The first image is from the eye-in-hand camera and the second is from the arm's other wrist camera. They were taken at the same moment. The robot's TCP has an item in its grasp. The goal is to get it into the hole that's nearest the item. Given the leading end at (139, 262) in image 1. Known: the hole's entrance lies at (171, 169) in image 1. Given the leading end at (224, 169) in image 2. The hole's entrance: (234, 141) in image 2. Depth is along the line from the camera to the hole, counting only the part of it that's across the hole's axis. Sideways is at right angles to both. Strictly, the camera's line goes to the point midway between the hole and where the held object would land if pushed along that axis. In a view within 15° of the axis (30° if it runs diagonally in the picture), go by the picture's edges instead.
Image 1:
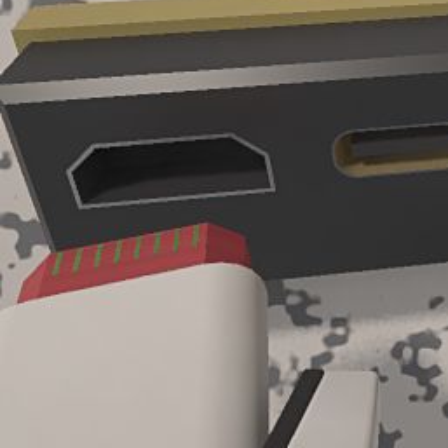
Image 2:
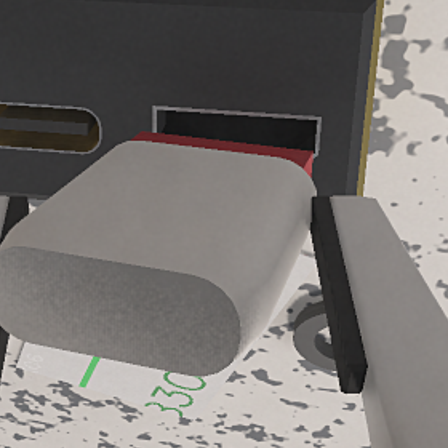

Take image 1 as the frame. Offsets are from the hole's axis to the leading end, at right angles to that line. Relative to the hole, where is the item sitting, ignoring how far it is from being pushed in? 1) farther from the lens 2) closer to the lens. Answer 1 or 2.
1
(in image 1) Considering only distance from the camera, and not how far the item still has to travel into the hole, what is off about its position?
It is too far from the camera
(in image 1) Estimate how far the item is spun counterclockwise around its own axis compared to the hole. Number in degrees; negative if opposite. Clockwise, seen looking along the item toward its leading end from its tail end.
0
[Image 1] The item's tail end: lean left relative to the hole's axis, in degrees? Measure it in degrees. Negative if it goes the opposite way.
-10
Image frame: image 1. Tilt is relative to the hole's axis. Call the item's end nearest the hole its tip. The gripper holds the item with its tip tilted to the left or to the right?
The tip is tilted to the left.
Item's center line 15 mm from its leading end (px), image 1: (122, 366)
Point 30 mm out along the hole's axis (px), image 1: (91, 346)
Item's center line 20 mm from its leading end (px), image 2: (178, 224)
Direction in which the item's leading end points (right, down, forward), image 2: [0.32, -0.31, 0.89]
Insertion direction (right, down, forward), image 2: [0.17, -0.39, 0.91]
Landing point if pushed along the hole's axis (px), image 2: (235, 129)
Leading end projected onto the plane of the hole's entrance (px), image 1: (174, 182)
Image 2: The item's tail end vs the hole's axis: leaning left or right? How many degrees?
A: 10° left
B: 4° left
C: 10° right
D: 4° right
A
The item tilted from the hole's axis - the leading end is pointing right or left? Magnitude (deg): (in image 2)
10° right
